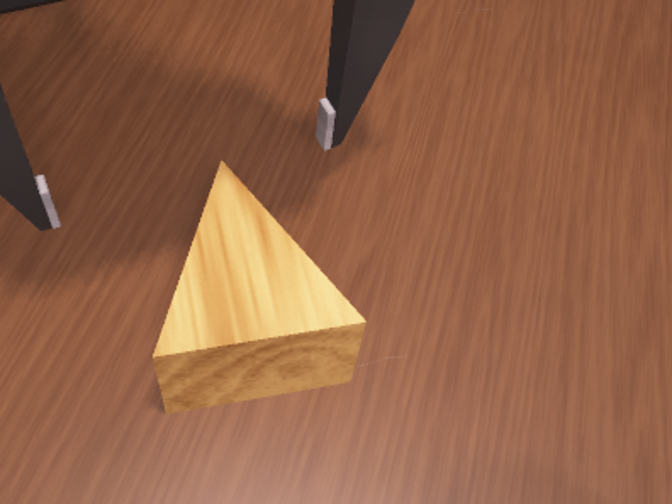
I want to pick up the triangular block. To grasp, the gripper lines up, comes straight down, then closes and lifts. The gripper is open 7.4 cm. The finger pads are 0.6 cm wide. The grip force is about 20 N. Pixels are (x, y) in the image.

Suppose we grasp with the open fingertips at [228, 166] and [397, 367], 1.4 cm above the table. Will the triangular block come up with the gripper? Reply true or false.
false
